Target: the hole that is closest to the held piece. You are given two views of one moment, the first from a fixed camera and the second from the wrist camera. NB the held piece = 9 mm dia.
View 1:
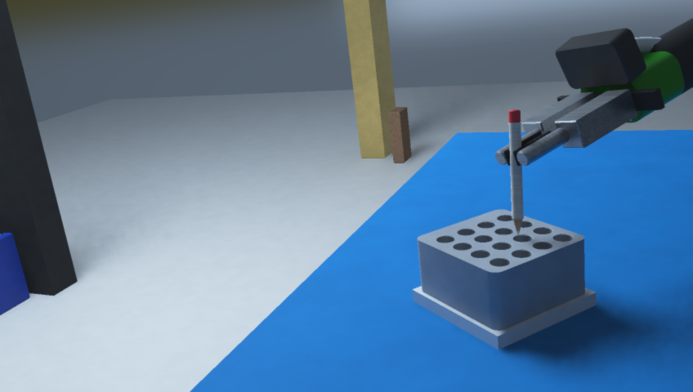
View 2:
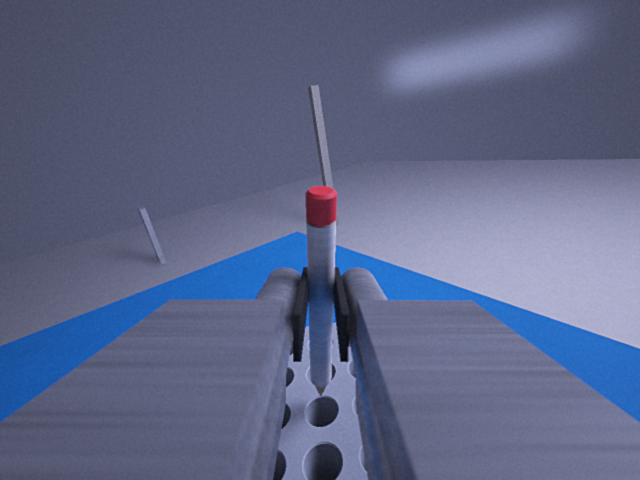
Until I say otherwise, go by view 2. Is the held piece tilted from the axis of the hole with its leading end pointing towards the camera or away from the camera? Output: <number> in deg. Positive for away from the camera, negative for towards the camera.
+11

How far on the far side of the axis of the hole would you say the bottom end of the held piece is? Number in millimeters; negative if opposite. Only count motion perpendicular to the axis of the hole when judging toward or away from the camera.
+4

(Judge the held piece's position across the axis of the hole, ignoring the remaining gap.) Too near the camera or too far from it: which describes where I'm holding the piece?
Too far from it.

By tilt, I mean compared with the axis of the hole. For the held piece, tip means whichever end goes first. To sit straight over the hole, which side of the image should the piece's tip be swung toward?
Right

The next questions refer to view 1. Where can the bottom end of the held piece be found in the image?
(518,234)

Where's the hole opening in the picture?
(523,238)

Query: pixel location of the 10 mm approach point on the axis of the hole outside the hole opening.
(522,226)

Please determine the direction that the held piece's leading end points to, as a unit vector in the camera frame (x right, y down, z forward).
[0.06, 0.99, 0.11]

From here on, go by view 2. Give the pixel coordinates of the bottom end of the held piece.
(320,395)

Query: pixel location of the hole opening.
(321,410)

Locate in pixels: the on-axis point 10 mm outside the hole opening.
(317,393)

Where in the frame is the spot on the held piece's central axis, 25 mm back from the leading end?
(320,358)

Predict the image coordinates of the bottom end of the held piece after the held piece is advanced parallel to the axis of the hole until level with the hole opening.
(322,401)

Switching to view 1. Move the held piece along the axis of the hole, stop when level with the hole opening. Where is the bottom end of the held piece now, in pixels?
(518,239)
